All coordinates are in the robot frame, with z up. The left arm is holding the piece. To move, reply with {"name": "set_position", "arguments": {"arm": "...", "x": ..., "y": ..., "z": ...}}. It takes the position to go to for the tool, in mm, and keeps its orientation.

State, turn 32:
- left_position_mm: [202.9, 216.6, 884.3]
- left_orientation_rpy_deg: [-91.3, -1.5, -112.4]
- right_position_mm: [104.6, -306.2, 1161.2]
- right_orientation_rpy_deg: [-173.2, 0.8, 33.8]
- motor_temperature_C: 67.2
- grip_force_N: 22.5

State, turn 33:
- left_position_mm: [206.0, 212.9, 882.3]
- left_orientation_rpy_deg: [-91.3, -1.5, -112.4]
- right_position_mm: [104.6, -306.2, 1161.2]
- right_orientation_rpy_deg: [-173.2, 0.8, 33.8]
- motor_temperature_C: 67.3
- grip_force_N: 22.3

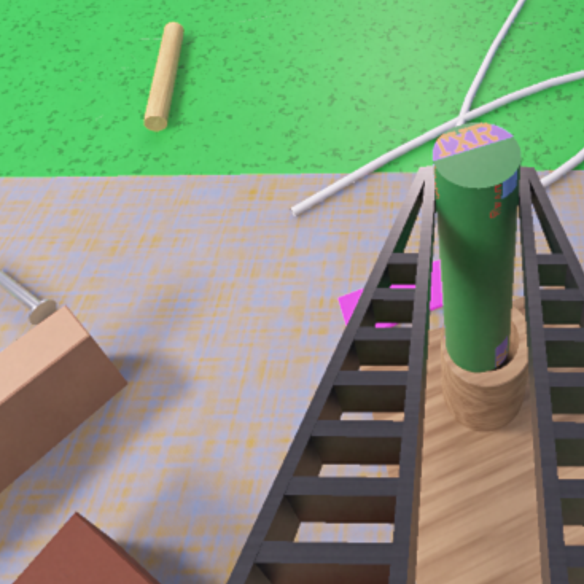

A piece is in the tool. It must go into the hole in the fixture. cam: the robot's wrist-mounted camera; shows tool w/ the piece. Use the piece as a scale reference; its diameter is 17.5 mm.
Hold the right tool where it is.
{"name": "set_position", "arguments": {"arm": "right", "x": 104.6, "y": -306.2, "z": 1161.2}}

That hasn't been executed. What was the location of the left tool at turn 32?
[202.9, 216.6, 884.3]
